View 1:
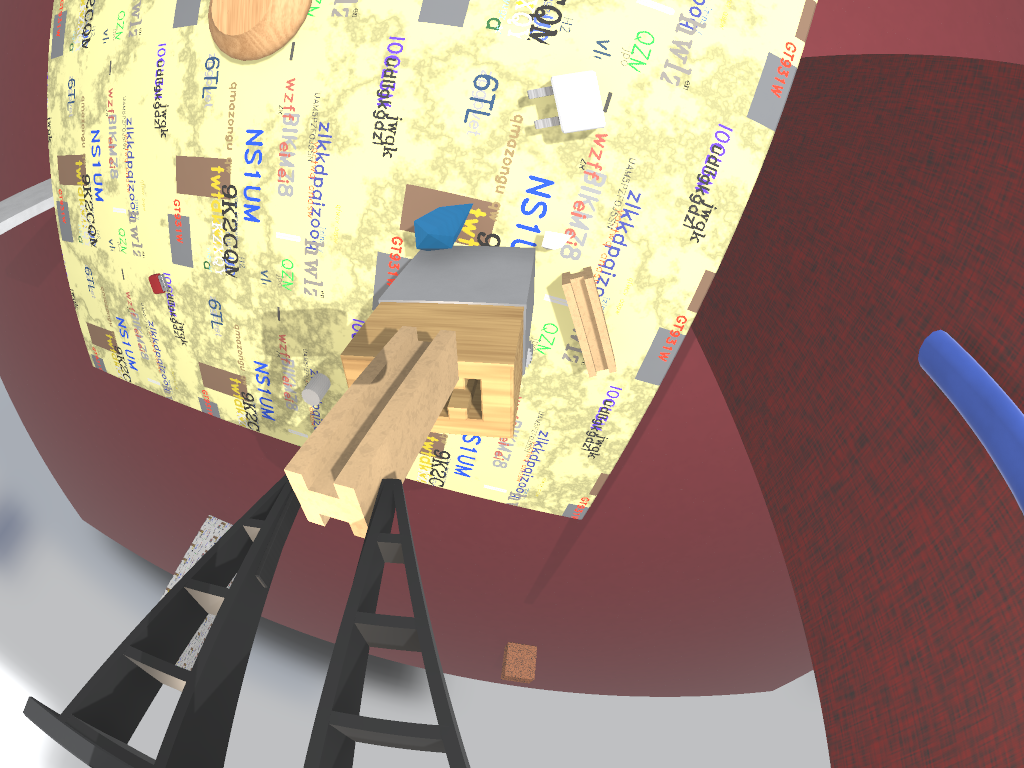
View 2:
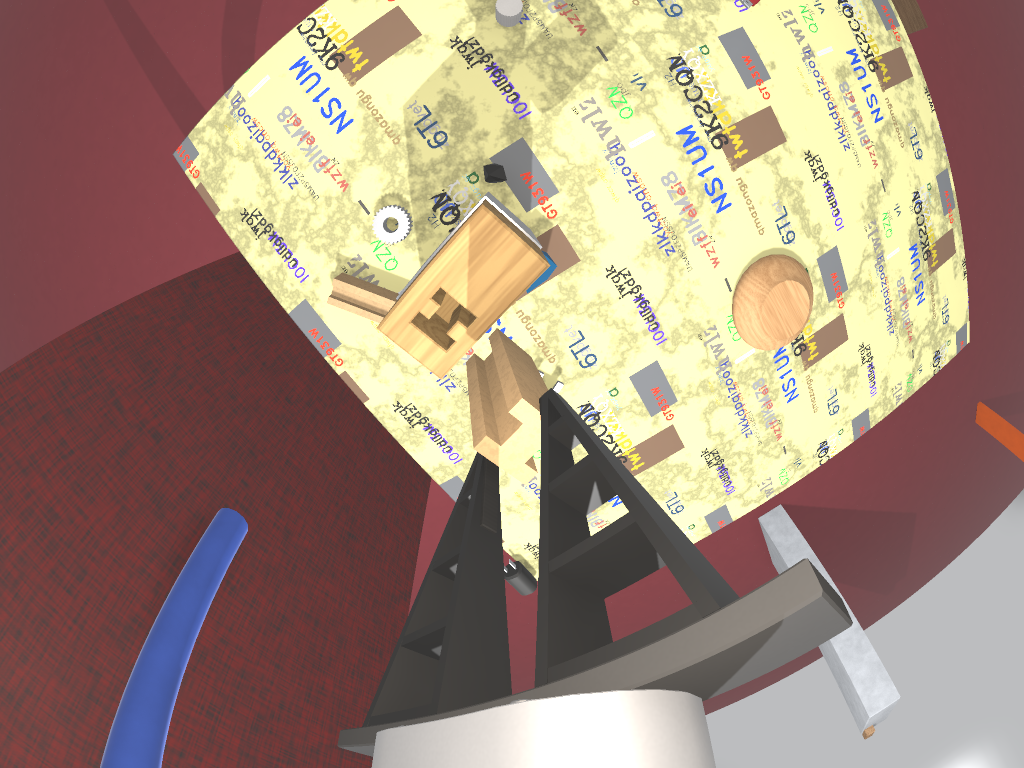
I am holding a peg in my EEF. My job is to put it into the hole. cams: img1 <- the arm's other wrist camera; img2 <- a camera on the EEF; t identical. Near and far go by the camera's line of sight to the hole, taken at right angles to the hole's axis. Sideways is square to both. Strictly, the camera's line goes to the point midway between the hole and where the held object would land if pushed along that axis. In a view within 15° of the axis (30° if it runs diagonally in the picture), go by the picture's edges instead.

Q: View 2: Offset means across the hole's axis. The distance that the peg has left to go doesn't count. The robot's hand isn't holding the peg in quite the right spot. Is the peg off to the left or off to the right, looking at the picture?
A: It's off to the right.
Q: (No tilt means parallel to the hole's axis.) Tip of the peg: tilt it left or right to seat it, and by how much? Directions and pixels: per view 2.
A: Right by 4°
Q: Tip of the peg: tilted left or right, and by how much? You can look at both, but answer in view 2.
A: Left by 4°
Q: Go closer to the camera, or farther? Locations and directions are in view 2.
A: Closer.
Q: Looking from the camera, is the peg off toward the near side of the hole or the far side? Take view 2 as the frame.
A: Far side
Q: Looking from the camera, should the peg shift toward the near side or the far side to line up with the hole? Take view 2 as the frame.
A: Near side
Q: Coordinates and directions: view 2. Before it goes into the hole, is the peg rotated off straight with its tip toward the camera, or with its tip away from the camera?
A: It's rotated with its tip away from the camera.
